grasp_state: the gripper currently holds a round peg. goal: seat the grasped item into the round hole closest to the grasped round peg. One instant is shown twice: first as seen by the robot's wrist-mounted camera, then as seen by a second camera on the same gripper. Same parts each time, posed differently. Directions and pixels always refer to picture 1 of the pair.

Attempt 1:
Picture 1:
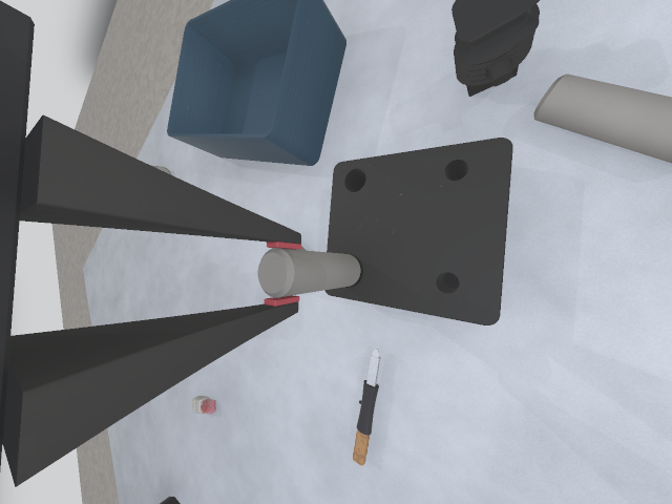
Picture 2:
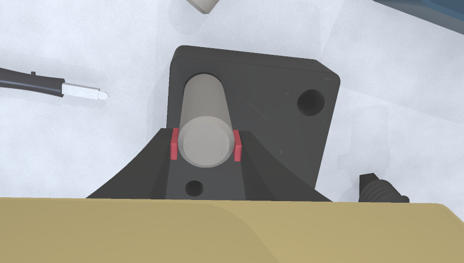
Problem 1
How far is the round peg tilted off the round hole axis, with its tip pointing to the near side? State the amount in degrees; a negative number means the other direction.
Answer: 0.0
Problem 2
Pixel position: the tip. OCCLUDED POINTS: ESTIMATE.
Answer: (347, 270)
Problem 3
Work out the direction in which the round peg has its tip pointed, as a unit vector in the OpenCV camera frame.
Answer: [0.51, 0.05, 0.86]

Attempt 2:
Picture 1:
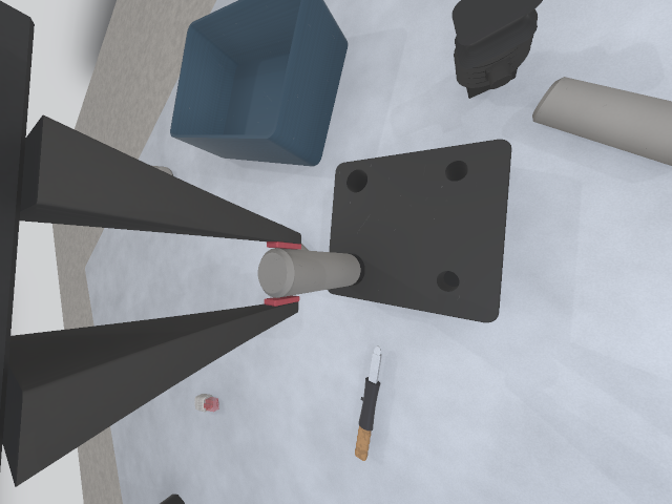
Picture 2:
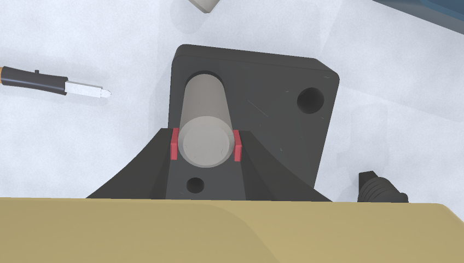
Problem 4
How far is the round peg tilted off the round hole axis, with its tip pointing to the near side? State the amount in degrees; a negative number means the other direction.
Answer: 0.0
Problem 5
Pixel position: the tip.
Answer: (347, 269)
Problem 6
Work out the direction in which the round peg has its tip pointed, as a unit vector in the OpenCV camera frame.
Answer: [0.51, 0.04, 0.86]
